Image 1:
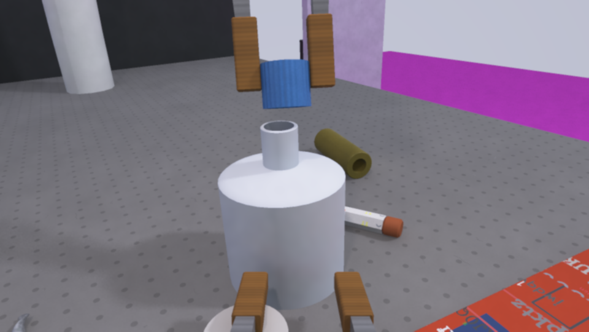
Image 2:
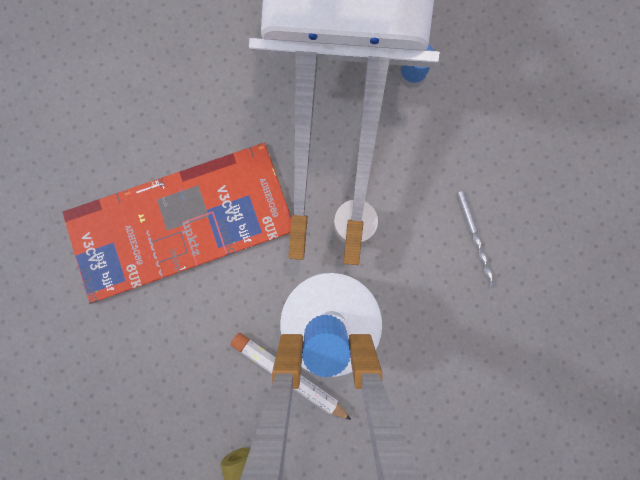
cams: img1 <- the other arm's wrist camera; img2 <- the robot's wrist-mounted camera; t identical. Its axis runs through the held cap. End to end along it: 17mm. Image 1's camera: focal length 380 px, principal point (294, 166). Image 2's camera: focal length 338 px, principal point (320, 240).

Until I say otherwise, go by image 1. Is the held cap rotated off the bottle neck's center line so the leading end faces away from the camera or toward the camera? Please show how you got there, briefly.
If it were straight, the held cap would be seen about 74° from end-on
It's seen about 92° from end-on
Its rear end leans 92 - 74 = 18° away from the camera, so its leading end points toward the camera
=> Toward
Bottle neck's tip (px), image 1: (278, 126)
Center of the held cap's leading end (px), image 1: (287, 107)
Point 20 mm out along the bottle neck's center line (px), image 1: (276, 76)
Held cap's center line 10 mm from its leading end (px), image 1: (285, 82)
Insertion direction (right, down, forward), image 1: [0.04, 0.91, 0.41]
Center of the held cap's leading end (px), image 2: (325, 334)
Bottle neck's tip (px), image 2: (333, 331)
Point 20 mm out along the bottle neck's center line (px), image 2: (335, 340)
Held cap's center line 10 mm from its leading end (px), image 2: (326, 346)
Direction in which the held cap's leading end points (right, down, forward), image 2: [0.00, -0.21, 0.98]
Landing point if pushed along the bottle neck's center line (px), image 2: (325, 331)
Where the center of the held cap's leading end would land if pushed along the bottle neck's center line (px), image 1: (288, 125)
